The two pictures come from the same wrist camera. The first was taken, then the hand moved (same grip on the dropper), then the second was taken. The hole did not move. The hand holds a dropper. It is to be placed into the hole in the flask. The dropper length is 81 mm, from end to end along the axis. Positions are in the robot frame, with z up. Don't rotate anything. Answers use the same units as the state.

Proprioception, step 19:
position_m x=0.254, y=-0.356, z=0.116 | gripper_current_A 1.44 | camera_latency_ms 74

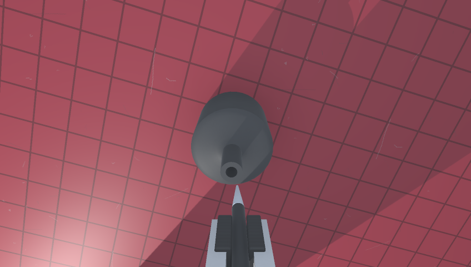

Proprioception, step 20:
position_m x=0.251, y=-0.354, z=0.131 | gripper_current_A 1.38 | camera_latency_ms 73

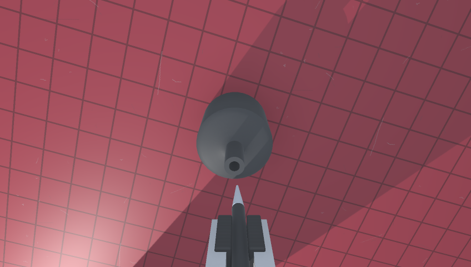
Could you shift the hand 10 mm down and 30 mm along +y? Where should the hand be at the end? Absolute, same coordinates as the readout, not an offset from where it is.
x=0.251, y=-0.324, z=0.121
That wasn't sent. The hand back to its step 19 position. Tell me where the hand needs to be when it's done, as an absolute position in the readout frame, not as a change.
x=0.254, y=-0.356, z=0.116
